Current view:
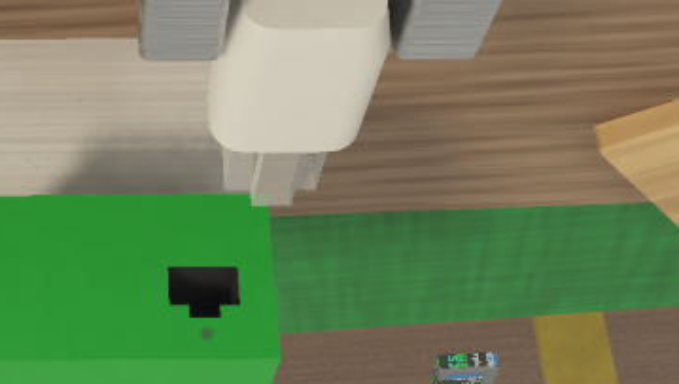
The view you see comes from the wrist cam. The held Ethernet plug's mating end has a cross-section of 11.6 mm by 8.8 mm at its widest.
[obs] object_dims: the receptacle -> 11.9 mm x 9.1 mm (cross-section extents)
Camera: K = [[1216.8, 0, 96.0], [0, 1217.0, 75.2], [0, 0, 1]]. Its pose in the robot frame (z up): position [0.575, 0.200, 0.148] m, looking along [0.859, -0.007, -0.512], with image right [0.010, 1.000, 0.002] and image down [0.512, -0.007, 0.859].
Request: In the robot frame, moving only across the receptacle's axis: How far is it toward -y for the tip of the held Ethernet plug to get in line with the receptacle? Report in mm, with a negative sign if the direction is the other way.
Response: 5

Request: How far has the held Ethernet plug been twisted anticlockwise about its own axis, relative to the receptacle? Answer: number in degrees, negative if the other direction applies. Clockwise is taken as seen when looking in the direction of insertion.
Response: 0

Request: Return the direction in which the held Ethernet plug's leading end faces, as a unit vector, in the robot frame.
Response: [1.00, 0.00, 0.00]

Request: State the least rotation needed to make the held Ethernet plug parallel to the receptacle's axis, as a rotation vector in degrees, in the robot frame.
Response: [0, 0, 0]

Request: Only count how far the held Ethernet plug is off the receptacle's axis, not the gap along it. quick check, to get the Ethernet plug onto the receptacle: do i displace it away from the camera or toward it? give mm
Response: away from the camera, 3 mm

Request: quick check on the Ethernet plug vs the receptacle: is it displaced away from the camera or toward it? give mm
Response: toward the camera, 3 mm
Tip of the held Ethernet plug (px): (267, 167)
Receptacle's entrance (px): (203, 285)
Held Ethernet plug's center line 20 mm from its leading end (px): (287, 90)
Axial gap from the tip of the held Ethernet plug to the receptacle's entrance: 54 mm
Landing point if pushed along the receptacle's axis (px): (232, 310)
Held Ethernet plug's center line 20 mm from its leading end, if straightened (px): (287, 90)
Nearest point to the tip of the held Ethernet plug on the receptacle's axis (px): (230, 137)
